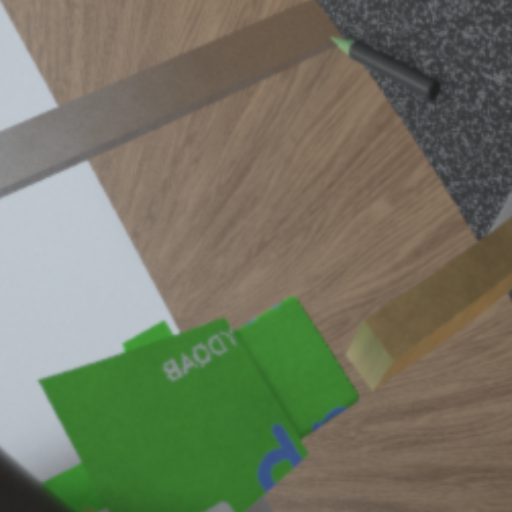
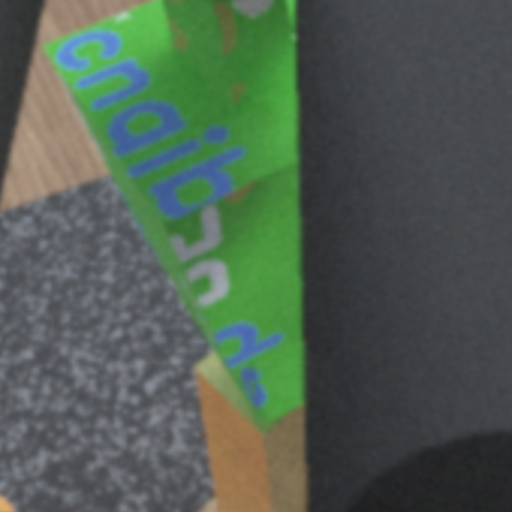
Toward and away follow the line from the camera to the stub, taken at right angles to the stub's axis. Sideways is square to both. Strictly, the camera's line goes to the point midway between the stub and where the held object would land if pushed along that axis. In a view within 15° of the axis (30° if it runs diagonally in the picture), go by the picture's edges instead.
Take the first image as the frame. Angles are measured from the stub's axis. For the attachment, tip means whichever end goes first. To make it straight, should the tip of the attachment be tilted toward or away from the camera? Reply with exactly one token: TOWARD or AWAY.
AWAY
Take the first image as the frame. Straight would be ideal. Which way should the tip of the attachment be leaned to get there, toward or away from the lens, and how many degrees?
Away from the lens, 6°
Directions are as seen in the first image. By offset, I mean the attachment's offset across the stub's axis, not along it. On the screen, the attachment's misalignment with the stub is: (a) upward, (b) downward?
(a) upward
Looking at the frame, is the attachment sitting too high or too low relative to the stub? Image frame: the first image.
Too high
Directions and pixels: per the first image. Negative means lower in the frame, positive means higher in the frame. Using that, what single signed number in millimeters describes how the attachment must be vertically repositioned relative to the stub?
-4.5 mm
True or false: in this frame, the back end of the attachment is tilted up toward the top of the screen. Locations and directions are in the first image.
False
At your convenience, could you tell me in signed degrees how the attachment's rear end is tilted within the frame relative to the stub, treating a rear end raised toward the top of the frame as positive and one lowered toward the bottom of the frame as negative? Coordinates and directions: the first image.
-2°
